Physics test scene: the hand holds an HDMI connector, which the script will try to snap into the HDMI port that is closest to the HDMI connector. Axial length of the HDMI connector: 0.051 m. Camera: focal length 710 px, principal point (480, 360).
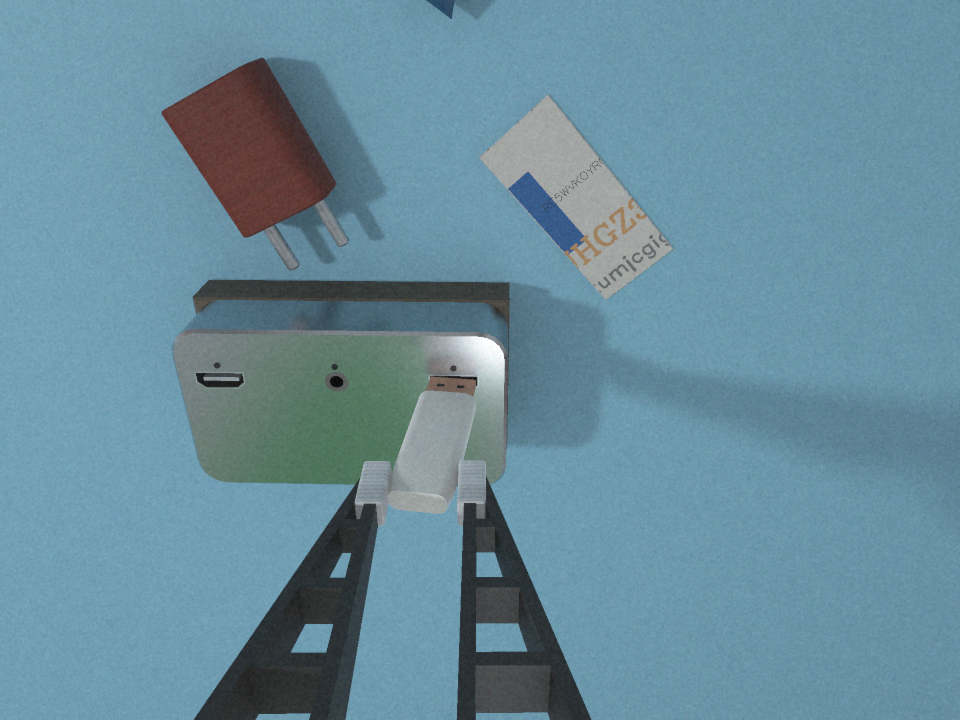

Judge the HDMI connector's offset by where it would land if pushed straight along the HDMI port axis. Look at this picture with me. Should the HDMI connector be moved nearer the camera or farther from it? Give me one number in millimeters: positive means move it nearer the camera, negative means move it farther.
-1.0 mm
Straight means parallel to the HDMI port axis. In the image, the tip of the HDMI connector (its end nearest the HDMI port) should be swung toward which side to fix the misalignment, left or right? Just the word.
left
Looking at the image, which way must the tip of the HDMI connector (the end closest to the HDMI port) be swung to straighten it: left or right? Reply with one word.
left
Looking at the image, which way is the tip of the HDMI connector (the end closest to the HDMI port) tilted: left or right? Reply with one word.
right
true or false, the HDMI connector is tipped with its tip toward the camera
true
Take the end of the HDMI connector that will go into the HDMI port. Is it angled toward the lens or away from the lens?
Toward the lens
